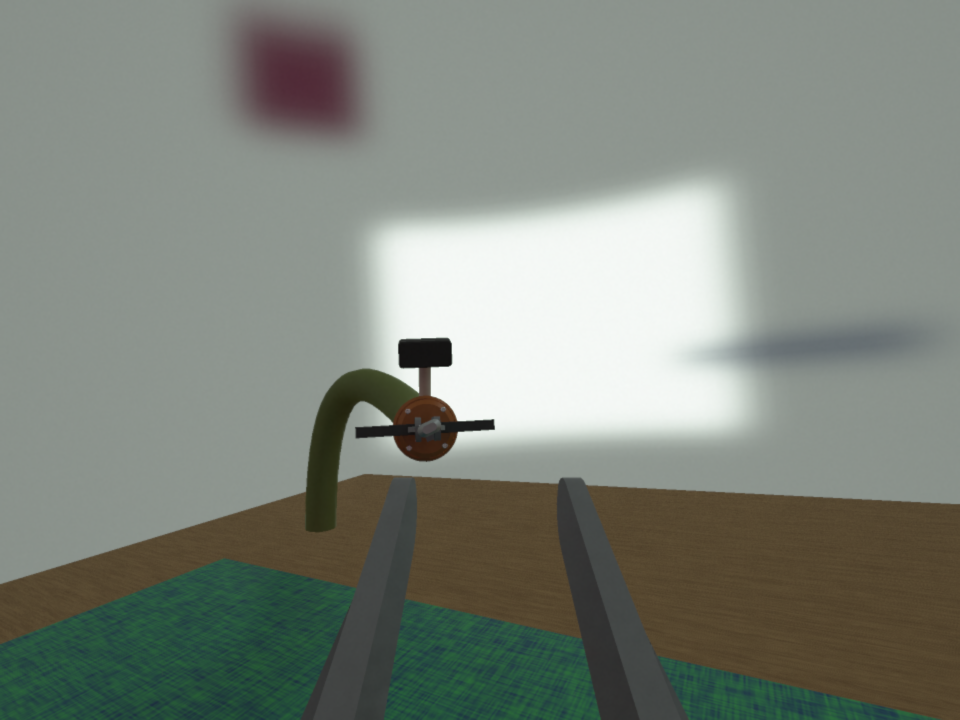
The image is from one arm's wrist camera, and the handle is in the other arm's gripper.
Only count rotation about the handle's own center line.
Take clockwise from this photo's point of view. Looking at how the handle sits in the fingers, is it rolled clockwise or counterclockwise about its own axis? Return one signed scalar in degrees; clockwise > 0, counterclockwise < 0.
-23
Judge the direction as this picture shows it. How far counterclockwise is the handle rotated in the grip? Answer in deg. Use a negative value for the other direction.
23
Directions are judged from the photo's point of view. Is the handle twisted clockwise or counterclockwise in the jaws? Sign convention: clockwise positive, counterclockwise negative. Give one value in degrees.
-23
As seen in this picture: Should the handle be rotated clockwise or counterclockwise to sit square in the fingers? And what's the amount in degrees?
23° clockwise
